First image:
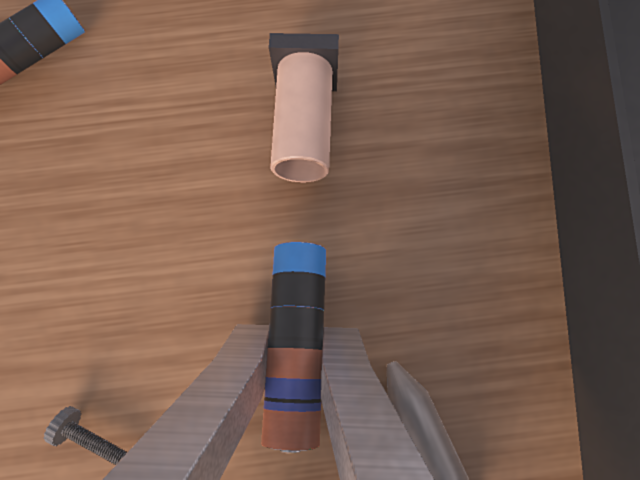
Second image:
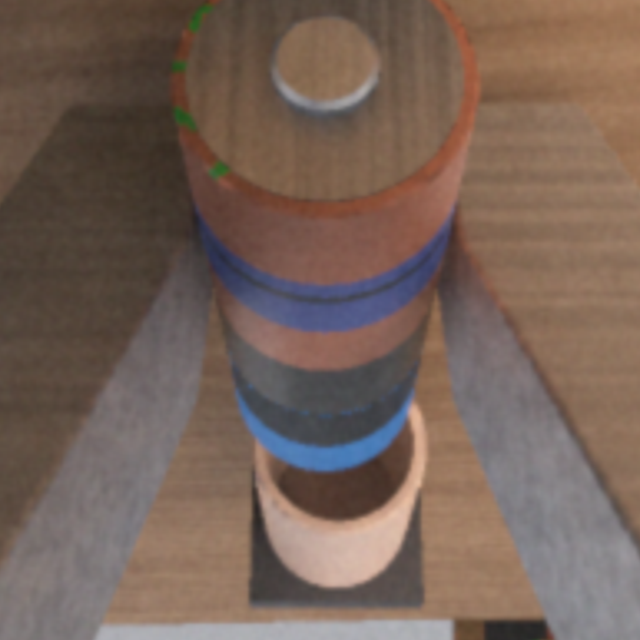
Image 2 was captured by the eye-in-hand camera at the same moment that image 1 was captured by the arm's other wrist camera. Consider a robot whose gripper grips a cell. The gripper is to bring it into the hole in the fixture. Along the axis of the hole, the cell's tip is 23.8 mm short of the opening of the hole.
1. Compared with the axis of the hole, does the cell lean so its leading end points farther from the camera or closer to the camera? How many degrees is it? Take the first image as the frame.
0 degrees

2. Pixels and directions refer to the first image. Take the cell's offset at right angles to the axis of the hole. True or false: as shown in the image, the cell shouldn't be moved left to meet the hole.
False
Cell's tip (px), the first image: (300, 248)
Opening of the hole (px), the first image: (299, 170)
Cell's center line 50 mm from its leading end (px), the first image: (290, 446)
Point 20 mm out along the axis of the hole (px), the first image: (296, 236)
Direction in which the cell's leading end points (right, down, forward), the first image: [0.04, -0.96, 0.28]
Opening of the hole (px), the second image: (338, 442)
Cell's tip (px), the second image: (324, 380)
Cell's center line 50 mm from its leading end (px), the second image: (324, 72)
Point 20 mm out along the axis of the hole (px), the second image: (341, 384)
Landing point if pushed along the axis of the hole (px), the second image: (324, 450)
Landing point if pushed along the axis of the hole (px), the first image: (304, 169)

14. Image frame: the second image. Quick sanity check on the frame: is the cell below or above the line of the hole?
Below

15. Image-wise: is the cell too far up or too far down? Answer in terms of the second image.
Too far down
